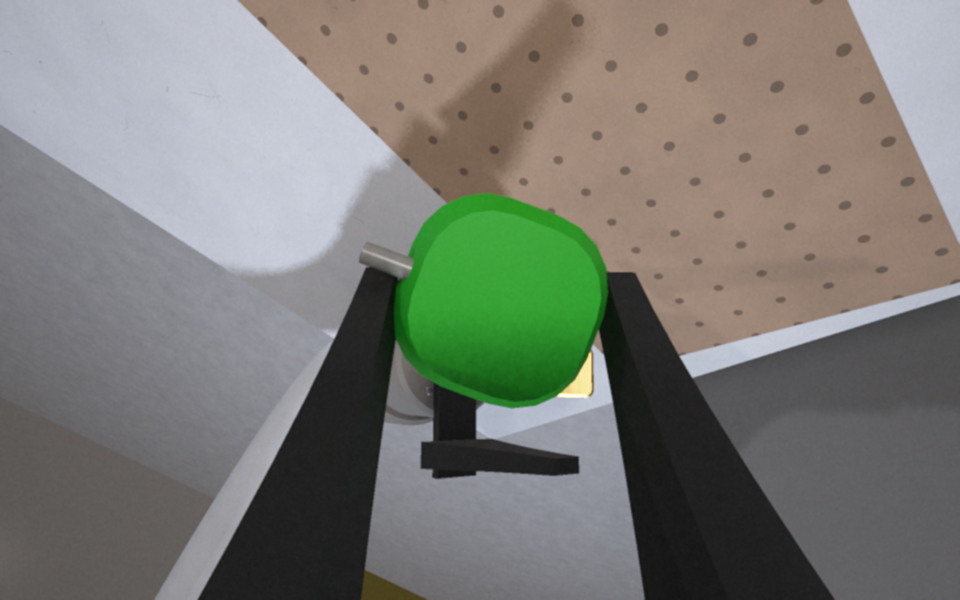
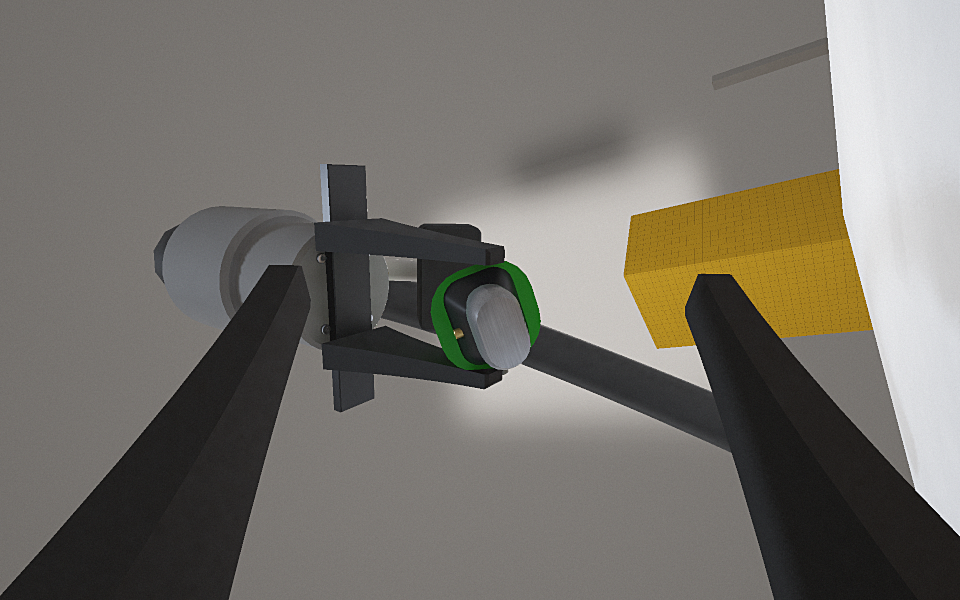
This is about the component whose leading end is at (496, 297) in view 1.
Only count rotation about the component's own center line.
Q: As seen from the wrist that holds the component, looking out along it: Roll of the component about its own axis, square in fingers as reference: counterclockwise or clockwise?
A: Clockwise
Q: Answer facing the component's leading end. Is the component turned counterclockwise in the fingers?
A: Yes
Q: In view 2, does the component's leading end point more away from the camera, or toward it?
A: Toward
